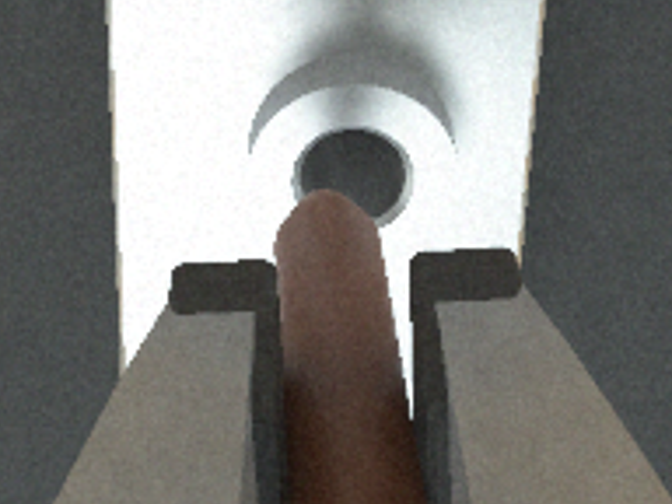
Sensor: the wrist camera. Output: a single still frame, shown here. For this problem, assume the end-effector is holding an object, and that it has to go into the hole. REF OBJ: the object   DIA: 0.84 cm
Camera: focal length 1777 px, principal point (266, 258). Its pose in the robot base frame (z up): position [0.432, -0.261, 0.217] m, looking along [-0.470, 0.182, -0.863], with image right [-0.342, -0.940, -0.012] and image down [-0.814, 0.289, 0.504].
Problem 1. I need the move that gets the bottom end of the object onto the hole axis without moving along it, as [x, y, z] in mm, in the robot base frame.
[-2.5, -1.9, 0.0]
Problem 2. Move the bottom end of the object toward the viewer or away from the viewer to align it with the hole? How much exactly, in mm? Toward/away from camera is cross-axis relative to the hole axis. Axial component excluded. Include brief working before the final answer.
Tip at (323, 216), hole at (353, 181)
Gap along the axis ≈ 9.4 mm
Pushed straight in, it lands at (322, 162)
Its miss has a component of 19.9 px toward the viewer
Scale that way ≈ 10.51 px/mm
Offset = 19.9 / 10.51 = 1.9 mm
Final answer: 1.9 mm away
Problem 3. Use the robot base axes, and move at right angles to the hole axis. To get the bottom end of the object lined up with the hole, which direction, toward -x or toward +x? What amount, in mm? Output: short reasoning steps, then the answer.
Move to the right ≈ 2.5 mm, along [-0.28, -0.96, 0.00]
Move away from the viewer ≈ 1.9 mm, along [-0.96, 0.28, 0.00]
x: 2.5 × -0.28 + 1.9 × -0.96 = -2.5 mm
Final answer: 2.5 mm -x
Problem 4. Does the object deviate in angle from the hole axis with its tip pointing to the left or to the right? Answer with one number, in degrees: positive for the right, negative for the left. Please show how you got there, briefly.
Tip at (323, 216)
30 mm back along its center line: (349, 433)
If it were straight, that would be at (331, 439)
The difference has a component of 18.5 px to the right
At about 15.39 px/mm, that's 18.5 / 15.39 = 1.2 mm
Its rear end leans asin(1.2 / 30) = 2° that way, so its tip points to the left
Final answer: -2
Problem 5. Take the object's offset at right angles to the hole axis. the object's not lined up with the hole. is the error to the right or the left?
to the left
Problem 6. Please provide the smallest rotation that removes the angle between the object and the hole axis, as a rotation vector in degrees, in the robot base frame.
[-2, 0, 0]
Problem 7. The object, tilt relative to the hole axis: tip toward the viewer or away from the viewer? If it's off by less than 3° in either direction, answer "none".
none
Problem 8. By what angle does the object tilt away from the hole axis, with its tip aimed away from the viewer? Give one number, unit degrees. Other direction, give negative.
1
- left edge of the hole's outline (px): (299, 183)
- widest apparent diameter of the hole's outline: 107 px
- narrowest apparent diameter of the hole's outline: 94 px
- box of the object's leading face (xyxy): [293, 189, 354, 243]
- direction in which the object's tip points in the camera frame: [-0.03, -0.49, 0.87]
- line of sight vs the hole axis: 28°
